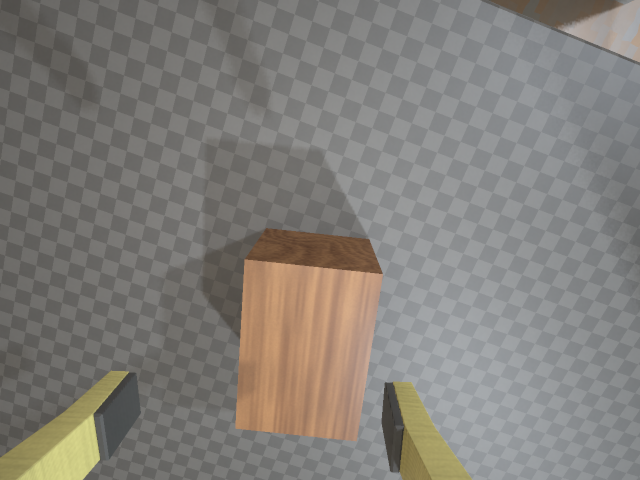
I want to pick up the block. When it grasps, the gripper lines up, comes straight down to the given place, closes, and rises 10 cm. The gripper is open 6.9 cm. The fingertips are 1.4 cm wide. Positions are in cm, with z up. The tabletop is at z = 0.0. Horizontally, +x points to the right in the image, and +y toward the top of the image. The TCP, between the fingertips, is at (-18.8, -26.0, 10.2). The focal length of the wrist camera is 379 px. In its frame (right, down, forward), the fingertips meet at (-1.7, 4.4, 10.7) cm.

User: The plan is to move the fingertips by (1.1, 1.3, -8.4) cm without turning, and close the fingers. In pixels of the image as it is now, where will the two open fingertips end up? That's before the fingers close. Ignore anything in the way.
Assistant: (242, 257) and (383, 262)

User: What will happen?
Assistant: It's held firmly, and lifts cleanly.

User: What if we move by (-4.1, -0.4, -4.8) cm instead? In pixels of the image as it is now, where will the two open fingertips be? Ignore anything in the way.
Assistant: (97, 323) and (264, 329)

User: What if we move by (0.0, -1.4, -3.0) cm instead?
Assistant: (183, 372) and (369, 379)

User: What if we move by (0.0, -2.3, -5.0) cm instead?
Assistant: (203, 361) and (364, 367)

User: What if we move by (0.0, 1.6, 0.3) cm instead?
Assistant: (125, 347) and (387, 357)

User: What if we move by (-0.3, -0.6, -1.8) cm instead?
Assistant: (158, 373) and (366, 381)

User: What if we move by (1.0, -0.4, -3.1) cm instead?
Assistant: (209, 347) and (399, 354)

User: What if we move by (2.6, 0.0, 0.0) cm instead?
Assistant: (229, 394) and (474, 403)
